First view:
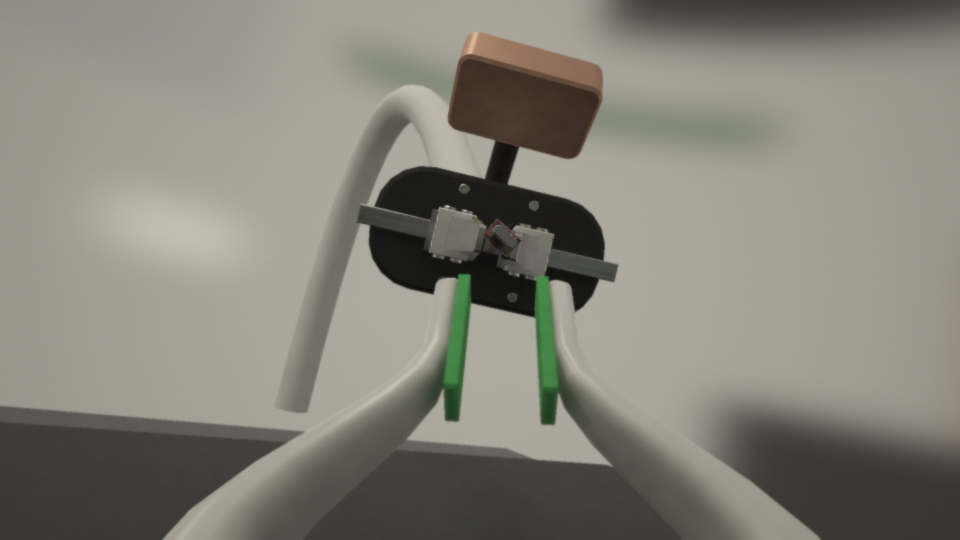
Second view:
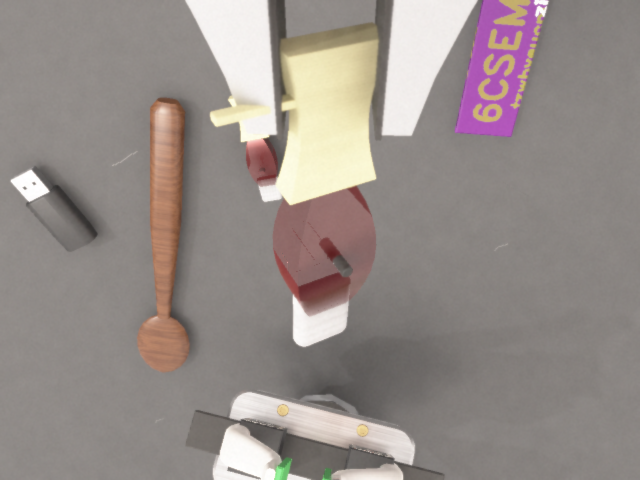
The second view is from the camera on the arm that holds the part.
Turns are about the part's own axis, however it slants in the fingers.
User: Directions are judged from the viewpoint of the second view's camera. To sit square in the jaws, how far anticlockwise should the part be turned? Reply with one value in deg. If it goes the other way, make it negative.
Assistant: -28.6

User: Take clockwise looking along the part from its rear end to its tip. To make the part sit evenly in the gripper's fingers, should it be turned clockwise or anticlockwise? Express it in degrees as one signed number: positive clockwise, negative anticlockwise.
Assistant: +28.6

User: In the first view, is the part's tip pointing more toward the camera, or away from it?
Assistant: Toward

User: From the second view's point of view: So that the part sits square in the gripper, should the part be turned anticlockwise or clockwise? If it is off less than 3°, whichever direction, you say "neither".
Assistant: Clockwise
